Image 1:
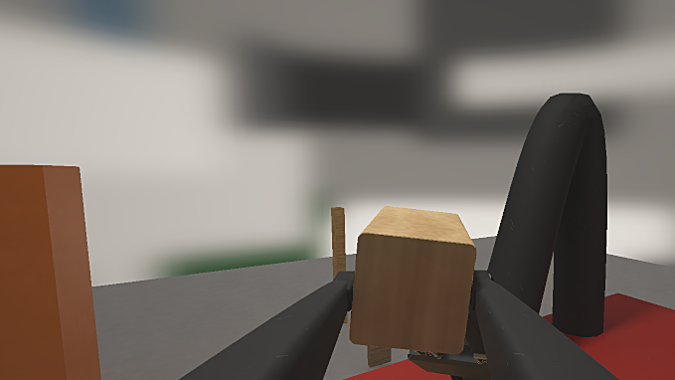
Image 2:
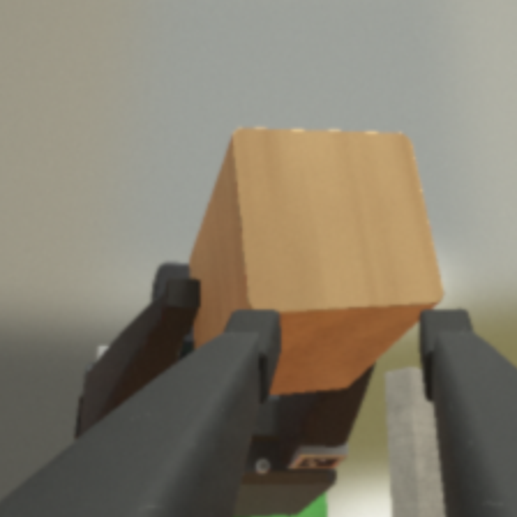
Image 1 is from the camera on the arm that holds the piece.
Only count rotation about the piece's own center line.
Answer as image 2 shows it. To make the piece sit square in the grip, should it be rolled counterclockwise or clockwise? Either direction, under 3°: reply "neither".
Clockwise
